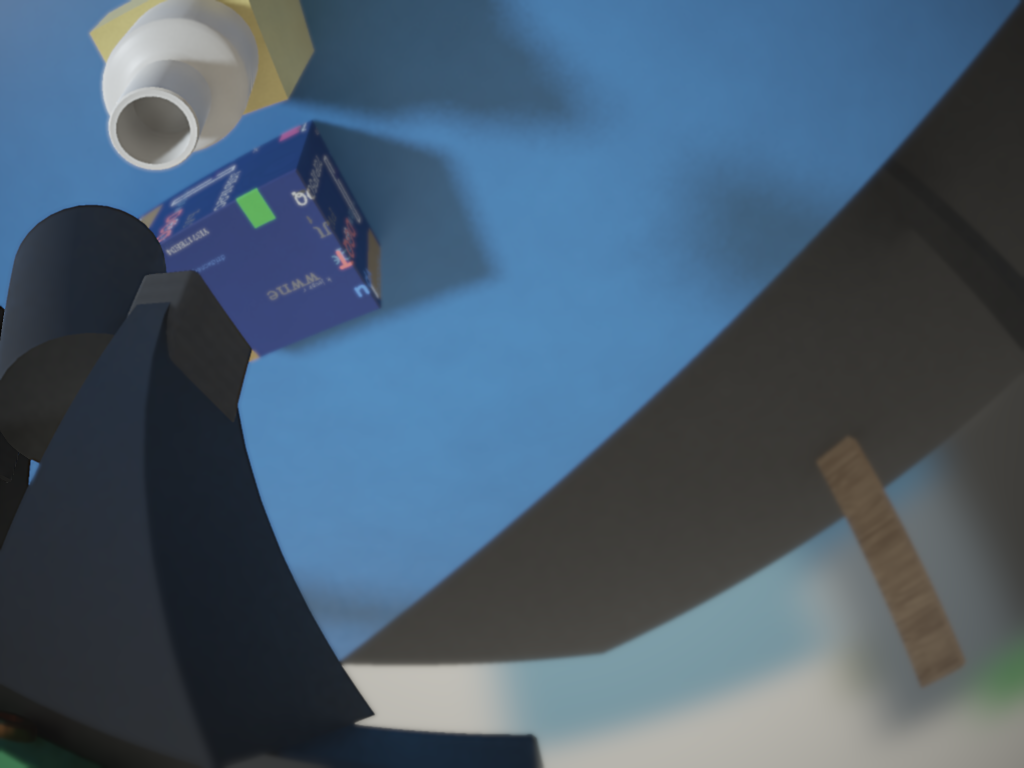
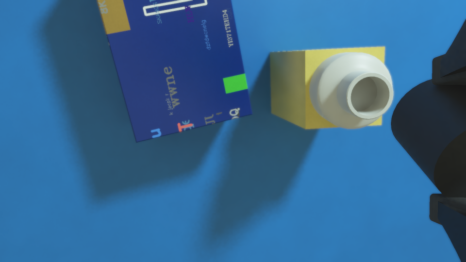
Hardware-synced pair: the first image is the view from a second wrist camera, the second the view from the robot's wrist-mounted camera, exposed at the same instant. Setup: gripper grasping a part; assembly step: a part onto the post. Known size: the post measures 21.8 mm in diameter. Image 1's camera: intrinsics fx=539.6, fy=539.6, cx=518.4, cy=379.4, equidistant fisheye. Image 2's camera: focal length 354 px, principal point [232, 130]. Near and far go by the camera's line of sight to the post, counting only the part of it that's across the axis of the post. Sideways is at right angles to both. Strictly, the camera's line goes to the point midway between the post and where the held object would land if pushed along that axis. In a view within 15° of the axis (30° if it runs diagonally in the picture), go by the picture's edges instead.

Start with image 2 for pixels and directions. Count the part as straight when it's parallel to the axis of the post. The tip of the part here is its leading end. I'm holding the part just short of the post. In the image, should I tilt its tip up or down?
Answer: Down

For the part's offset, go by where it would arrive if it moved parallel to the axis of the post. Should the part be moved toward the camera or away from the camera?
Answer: toward the camera

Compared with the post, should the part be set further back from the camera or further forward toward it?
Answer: Further forward

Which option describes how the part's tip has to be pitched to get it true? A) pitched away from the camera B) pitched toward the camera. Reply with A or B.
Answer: A

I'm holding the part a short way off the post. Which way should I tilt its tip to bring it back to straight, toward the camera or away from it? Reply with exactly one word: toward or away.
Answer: away

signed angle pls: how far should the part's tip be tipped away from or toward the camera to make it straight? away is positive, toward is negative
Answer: +6°
